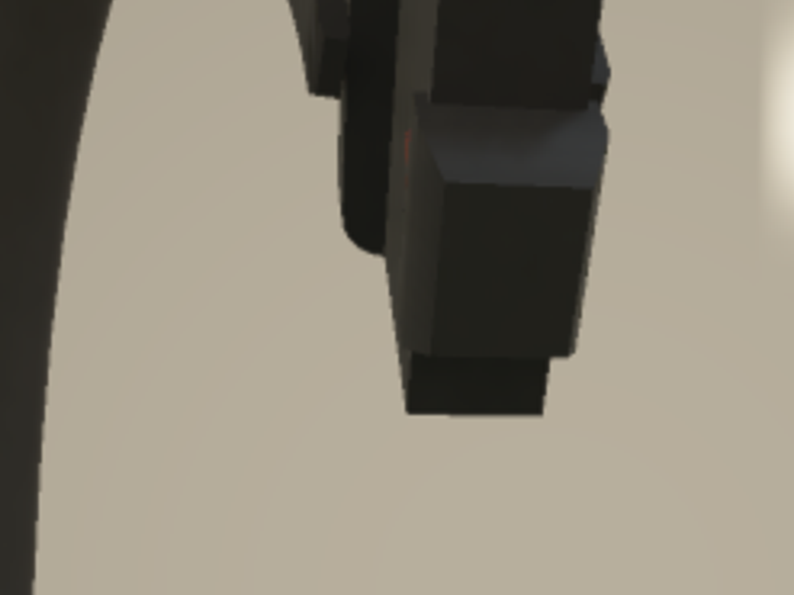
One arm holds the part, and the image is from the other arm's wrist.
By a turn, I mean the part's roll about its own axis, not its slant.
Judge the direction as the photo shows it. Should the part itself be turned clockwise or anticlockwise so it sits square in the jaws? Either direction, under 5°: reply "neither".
clockwise
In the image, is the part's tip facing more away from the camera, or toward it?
toward
